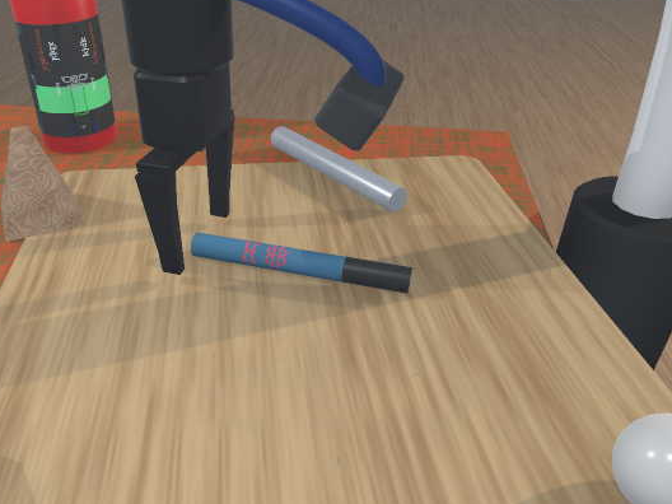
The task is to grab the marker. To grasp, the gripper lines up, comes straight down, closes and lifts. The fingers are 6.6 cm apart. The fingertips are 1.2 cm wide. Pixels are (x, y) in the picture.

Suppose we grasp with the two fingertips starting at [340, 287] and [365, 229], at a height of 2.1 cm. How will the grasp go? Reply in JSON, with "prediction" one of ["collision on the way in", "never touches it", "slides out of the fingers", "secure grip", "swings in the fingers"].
{"prediction": "never touches it"}
